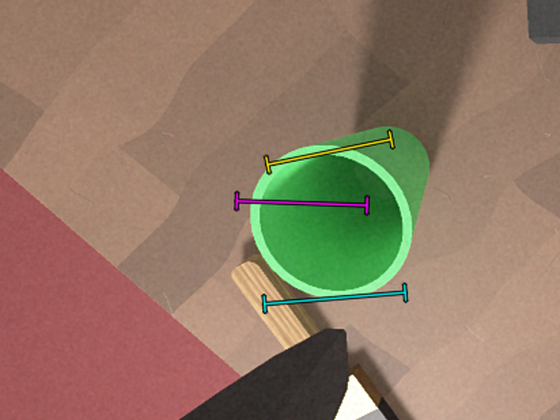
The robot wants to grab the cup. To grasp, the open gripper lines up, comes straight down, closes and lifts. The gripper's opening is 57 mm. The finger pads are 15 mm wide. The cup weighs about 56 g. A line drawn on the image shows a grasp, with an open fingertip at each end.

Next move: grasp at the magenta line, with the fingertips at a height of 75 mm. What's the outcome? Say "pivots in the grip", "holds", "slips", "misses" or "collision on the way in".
holds
